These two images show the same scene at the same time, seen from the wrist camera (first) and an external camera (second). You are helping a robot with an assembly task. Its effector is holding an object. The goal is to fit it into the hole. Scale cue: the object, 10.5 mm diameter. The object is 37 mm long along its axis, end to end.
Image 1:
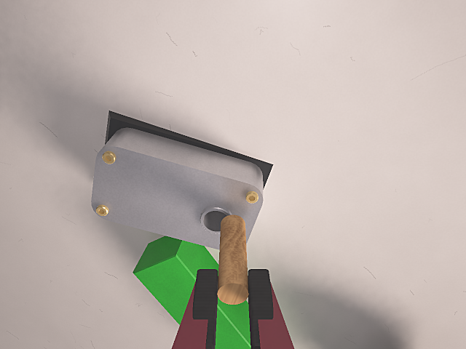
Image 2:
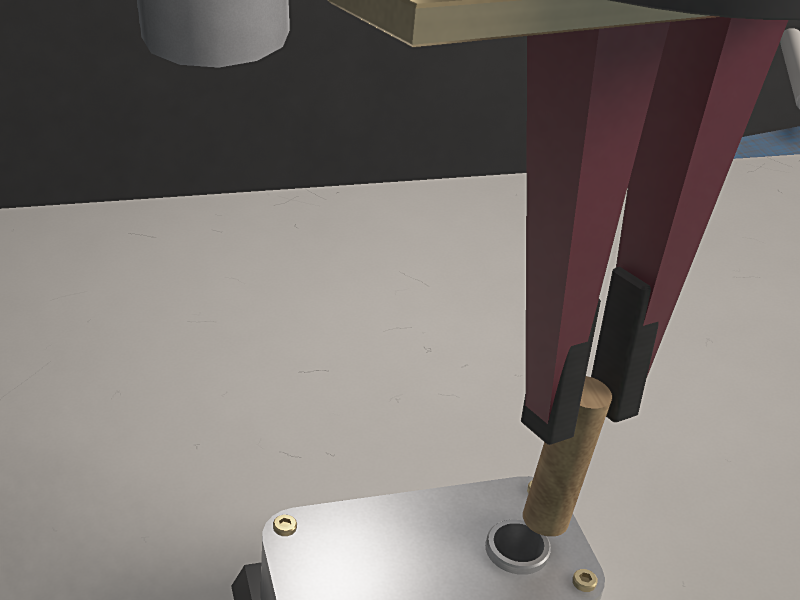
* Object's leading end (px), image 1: [233, 224]
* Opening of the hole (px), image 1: [216, 221]
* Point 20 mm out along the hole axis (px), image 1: [210, 252]
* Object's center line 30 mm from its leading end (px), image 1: [233, 277]
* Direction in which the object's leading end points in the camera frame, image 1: [0.00, -0.51, 0.86]
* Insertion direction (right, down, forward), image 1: [0.06, -0.50, 0.86]
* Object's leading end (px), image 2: [545, 519]
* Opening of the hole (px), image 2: [518, 542]
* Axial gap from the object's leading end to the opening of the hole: 3.0 mm
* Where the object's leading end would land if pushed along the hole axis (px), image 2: [543, 528]
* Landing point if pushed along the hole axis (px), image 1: [233, 220]
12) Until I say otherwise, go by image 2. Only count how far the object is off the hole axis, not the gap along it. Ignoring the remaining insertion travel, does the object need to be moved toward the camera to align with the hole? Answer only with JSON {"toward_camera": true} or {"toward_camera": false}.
{"toward_camera": true}
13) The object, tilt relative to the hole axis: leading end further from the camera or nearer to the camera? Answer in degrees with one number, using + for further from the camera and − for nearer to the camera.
-2
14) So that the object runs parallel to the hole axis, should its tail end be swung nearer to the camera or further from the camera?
Nearer
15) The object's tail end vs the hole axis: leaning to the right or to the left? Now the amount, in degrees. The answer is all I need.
Right, 3°
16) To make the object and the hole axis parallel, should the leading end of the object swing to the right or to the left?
Right
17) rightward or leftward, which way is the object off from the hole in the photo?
rightward
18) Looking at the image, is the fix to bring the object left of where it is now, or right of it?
The fix is to bring it left.
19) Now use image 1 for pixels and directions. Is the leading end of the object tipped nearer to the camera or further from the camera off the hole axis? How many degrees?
0°
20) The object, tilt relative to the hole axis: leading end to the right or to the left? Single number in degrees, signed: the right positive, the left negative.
-4
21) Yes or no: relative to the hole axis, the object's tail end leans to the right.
Yes
